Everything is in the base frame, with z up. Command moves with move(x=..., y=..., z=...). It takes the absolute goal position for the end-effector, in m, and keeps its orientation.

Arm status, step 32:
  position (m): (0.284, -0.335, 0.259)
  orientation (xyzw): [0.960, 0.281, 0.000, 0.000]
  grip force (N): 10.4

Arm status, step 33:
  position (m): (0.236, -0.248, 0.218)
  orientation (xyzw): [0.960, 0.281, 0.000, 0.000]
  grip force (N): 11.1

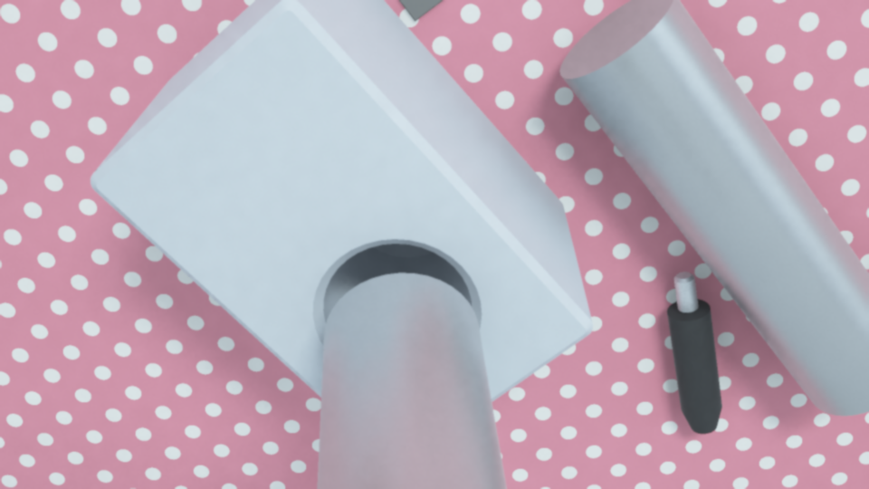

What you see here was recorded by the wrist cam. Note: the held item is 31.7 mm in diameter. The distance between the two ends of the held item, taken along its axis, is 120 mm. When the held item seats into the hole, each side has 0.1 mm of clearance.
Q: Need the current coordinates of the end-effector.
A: (0.236, -0.248, 0.218)

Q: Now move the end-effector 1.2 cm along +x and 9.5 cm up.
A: move(x=0.248, y=-0.248, z=0.313)

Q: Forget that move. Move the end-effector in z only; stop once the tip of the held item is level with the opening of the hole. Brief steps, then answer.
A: Now at (0.236, -0.248, 0.218)
Move by (0.000, 0.000, -0.010)
x: 0.236 + 0.000 = 0.236
y: -0.248 + 0.000 = -0.248
z: 0.218 - 0.010 = 0.208
Answer: move(x=0.236, y=-0.248, z=0.208)

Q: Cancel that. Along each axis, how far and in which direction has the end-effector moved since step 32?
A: (-0.048, 0.087, -0.041)
